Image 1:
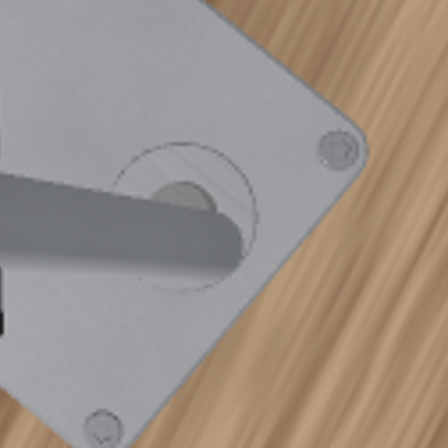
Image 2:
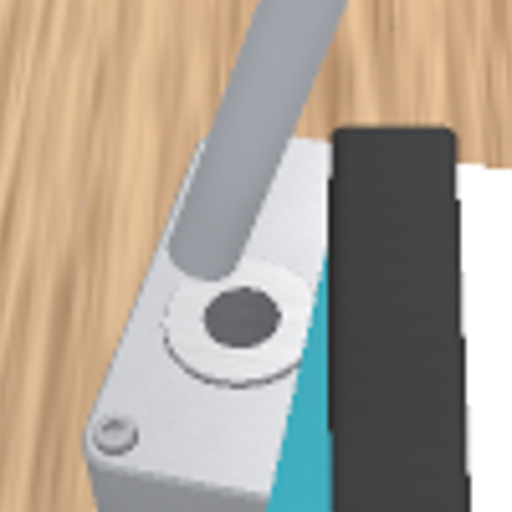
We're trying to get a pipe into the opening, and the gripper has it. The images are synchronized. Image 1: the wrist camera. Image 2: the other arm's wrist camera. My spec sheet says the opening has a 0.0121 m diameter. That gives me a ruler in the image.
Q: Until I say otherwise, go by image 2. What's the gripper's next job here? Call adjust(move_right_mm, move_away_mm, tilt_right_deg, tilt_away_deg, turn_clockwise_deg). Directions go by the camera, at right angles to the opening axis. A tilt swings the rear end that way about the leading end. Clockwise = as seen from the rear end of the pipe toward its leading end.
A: adjust(4.8, -2.9, -20, -3, 0)
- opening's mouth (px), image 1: [181, 217]
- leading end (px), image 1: [209, 246]
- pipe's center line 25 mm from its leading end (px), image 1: [161, 240]
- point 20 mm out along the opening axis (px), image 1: [188, 220]
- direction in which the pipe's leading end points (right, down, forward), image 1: [0.42, 0.05, 0.91]
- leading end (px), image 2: [202, 254]
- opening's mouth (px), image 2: [241, 317]
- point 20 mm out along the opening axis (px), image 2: [233, 235]
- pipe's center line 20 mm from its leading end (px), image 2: [239, 161]
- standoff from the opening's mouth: 13.0 mm
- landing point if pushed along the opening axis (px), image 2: [209, 306]
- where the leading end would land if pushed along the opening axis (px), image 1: [203, 243]
